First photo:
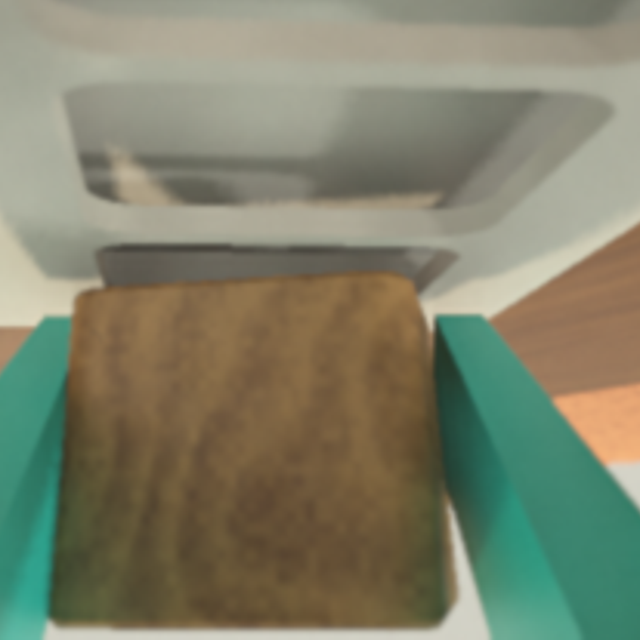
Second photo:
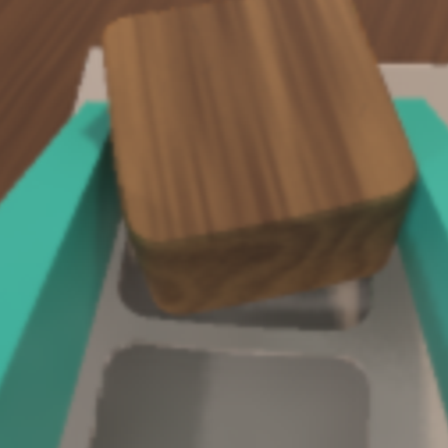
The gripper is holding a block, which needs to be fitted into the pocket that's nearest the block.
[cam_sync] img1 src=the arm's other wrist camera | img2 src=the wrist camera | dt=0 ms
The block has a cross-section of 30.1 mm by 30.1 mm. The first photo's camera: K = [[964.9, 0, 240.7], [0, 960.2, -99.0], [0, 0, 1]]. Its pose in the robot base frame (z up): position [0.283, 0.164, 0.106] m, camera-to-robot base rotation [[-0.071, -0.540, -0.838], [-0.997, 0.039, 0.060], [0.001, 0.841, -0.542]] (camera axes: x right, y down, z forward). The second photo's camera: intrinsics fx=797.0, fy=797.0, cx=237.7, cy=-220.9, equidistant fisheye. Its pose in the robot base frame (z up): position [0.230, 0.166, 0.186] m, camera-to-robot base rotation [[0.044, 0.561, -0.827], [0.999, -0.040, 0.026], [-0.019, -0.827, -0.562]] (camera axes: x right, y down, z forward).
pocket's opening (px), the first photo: x=267, y=283
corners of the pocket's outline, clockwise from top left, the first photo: x=90, y=241, x=471, y=247, x=397, y=314, x=111, y=311
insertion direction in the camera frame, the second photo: [0.02, 0.83, 0.56]

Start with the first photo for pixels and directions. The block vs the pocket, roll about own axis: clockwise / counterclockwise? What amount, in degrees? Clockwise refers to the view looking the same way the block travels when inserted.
counterclockwise, 16°

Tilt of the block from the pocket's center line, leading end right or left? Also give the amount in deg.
left, 1°

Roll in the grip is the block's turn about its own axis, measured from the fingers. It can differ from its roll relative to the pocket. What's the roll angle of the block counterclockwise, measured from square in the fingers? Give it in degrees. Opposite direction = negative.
12
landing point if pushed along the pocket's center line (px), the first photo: x=264, y=288
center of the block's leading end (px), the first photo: x=265, y=310
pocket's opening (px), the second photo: x=251, y=215
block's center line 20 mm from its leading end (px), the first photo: x=271, y=557
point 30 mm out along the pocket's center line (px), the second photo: x=249, y=96
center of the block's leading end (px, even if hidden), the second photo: x=253, y=195
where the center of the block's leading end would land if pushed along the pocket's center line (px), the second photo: x=253, y=202

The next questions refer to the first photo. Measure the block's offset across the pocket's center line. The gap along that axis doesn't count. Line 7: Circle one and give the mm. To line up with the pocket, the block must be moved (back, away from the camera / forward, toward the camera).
Forward, toward the camera, 2.1 mm

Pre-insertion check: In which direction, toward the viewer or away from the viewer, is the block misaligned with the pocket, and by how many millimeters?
Away from the viewer, 2.1 mm
